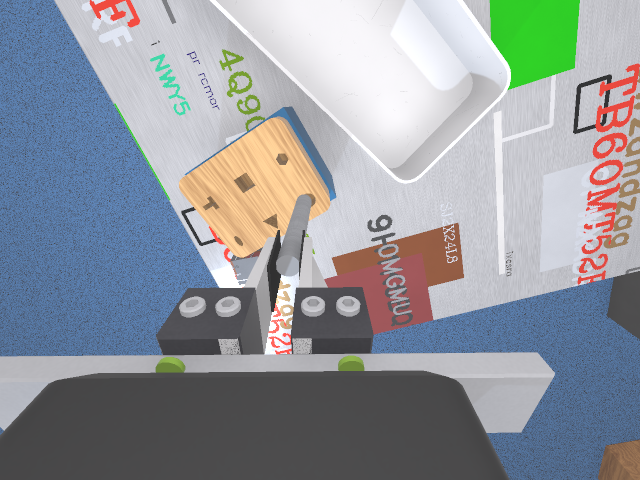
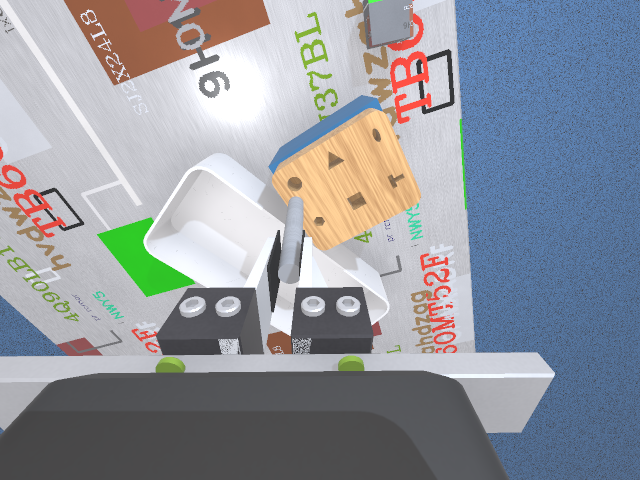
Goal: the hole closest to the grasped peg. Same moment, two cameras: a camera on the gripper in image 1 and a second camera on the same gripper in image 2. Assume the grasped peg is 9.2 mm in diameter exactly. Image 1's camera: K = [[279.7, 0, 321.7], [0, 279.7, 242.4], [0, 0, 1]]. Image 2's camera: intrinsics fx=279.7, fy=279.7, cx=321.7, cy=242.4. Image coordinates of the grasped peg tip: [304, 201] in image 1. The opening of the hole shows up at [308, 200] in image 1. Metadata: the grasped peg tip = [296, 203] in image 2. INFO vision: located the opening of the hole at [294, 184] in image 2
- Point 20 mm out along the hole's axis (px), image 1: [307, 210]
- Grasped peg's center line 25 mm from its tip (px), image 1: [300, 216]
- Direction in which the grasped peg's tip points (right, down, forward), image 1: [0.02, -0.45, 0.89]
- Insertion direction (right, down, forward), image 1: [-0.02, -0.44, 0.90]
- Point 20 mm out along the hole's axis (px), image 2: [292, 194]
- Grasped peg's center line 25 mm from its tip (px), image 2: [294, 220]
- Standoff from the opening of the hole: 21 mm
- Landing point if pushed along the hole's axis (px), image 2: [298, 192]
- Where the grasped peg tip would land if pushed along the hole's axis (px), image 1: [305, 192]

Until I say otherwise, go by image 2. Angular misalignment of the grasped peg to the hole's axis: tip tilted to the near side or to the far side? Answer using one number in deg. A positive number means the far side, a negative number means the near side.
1

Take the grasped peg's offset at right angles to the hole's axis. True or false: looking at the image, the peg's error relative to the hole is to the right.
True

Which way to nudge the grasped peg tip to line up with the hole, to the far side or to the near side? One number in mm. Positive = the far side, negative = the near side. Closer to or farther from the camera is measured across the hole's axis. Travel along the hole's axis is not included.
-5

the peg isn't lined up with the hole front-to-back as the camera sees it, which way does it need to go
forward, toward the camera

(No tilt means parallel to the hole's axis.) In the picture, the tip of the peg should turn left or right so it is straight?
right
